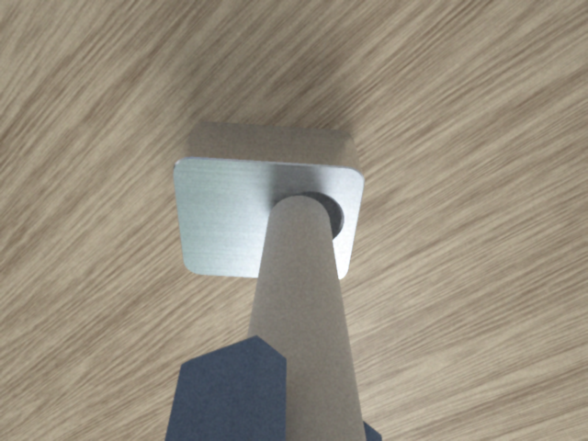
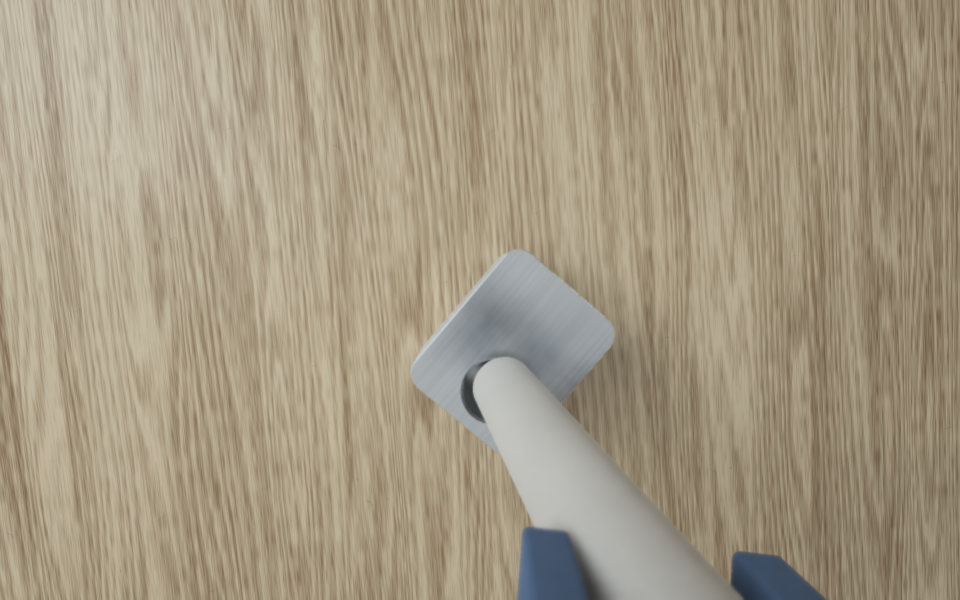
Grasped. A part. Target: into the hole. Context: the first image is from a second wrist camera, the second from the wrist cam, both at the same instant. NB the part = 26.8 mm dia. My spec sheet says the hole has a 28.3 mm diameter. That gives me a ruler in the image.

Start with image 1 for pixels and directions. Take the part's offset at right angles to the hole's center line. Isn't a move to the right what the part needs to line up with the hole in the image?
Yes
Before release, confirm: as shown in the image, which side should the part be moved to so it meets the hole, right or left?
Right
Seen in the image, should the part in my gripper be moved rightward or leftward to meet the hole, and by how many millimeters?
Rightward, 4.8 mm
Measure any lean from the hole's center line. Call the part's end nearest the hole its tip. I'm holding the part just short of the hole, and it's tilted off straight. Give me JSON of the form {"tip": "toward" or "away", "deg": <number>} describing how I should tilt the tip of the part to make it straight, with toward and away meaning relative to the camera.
{"tip": "toward", "deg": 12}
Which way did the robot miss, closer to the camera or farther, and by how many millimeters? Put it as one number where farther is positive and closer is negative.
-0.8 mm
